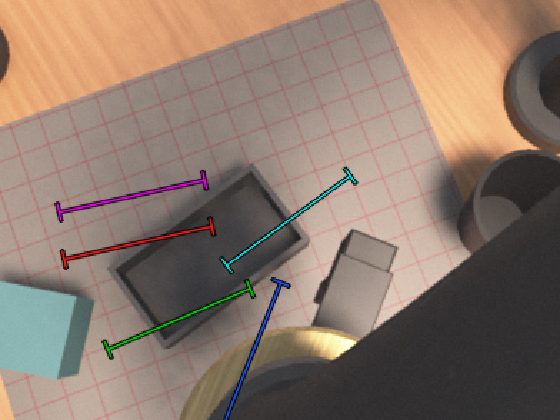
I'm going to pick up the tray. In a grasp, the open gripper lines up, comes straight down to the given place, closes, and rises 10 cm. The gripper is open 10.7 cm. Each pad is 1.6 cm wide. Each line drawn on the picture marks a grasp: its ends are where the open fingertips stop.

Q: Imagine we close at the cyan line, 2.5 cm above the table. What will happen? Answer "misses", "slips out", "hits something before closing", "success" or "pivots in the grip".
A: success
